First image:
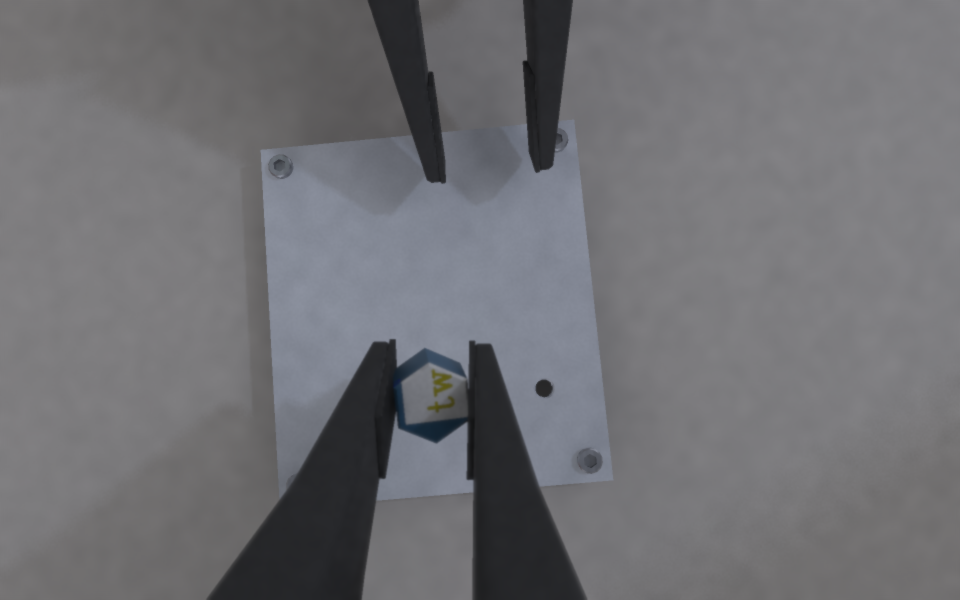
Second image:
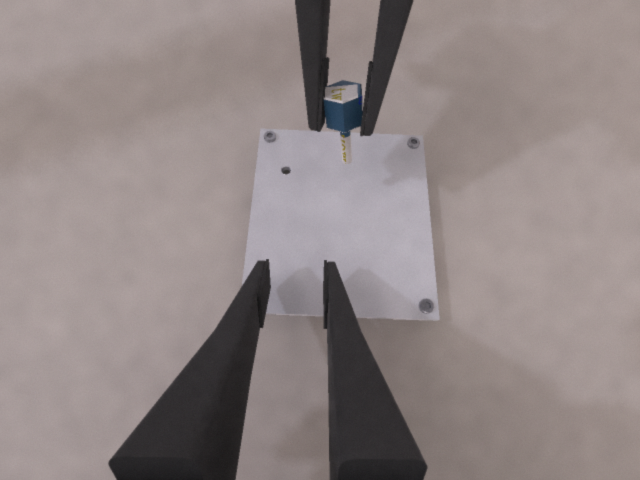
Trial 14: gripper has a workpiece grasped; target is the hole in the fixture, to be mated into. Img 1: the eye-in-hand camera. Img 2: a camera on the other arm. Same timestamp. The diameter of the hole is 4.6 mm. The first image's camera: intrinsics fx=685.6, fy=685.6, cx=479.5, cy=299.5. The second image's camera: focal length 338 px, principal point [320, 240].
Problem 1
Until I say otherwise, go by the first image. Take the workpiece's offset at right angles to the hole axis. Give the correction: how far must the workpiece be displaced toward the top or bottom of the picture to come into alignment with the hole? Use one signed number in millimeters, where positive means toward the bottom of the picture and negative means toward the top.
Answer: +6.6 mm
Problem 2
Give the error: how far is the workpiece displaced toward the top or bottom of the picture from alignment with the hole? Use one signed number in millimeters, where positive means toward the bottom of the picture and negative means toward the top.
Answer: -6.6 mm
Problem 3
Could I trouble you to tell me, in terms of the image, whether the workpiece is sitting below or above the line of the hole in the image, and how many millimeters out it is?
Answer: Above, 6.6 mm
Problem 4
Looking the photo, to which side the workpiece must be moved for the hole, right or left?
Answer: Right
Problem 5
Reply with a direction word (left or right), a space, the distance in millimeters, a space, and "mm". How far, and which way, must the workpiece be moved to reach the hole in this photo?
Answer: right 28.9 mm
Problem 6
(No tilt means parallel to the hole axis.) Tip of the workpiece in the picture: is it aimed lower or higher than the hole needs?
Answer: higher
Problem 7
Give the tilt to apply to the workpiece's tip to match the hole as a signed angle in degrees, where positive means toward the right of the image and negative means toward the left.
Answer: +10°
